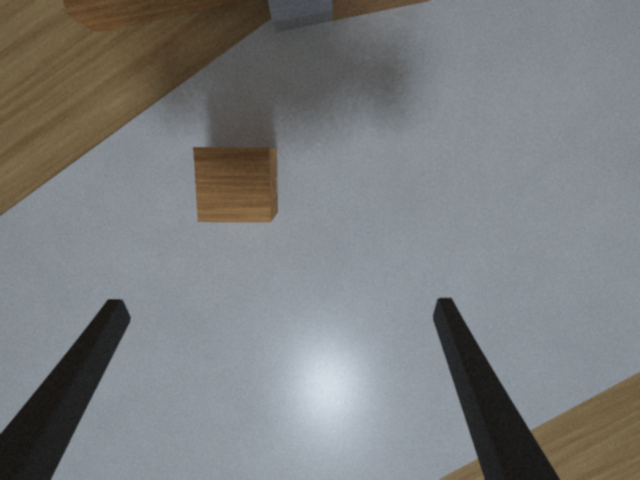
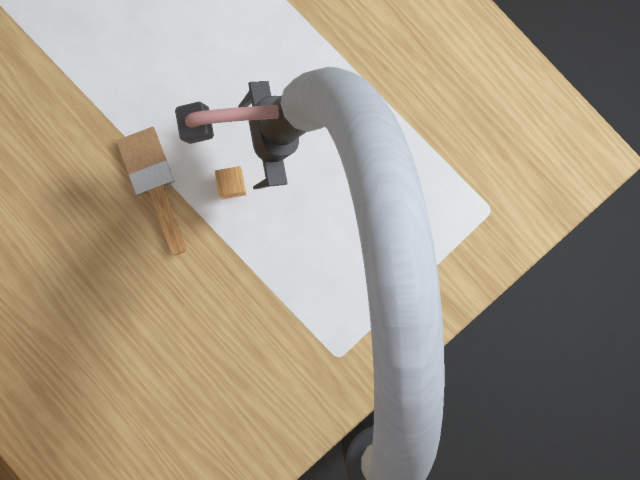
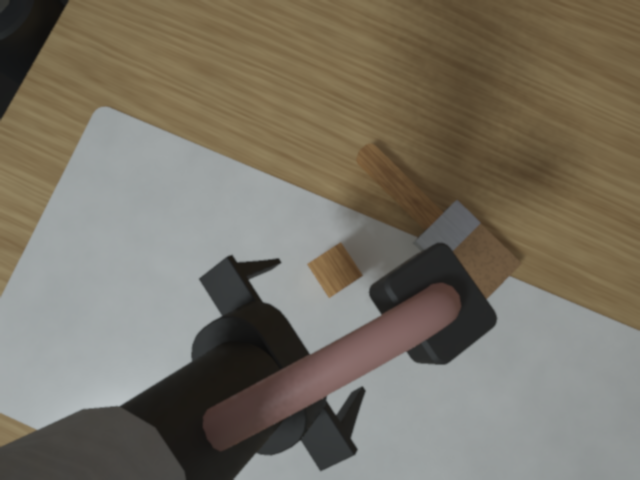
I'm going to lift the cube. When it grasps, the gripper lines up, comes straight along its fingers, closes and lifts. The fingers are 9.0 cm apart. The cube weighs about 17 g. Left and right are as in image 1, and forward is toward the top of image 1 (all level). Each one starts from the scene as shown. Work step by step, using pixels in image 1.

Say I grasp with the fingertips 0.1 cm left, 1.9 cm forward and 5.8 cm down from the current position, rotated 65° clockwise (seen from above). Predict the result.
Open fingertips: (242, 115) and (332, 302)
Their height above the table: 2.4 cm
Way in: clear.
The fingers overlap it by 0.9 cm from their tips.
They meet a corner or a slope.
That's too steep for friction to hold.
Answer: It slips out as the fingers close.

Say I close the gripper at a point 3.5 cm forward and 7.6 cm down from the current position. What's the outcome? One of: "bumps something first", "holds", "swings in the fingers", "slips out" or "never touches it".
Open fingertips: (198, 174) and (389, 174)
Their height above the table: 0.6 cm
Way in: clear.
The fingers overlap it by 2.9 cm from their tips.
Width at the pads: 3.0 cm
Once gripped, the pads press on it head-on.
Weight: about 17 g
Center of mass: (240, 183)
The pads can hold that.
Answer: holds

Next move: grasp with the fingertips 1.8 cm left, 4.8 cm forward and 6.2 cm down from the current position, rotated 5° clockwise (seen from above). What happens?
Open fingertips: (143, 136) and (353, 156)
Their height above the table: 2.0 cm
Way in: clear.
The fingers overlap it by 1.4 cm from their tips.
Width at the pads: 3.0 cm
Once gripped, the pads press on it head-on.
Weight: about 17 g
Center of mass: (240, 183)
The pads can hold that.
Answer: It's held firmly, and lifts cleanly.

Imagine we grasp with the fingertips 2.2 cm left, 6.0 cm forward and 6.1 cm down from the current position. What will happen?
Open fingertips: (129, 116) and (345, 116)
Their height above the table: 2.2 cm
Way in: clear.
Between the pads: nothing. They close 0.3 cm to the side of it.
Answer: The fingers miss it, and close on air.

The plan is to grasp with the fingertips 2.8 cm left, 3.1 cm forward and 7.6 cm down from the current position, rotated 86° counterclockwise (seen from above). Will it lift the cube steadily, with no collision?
Open fingertips: (233, 274) and (238, 82)
Their height above the table: 0.6 cm
Way in: clear.
The fingers overlap it by 2.9 cm from their tips.
Width at the pads: 3.0 cm
Once gripped, the pads press on it head-on.
Weight: about 17 g
Center of mass: (240, 183)
The pads can hold that.
Answer: Yes.
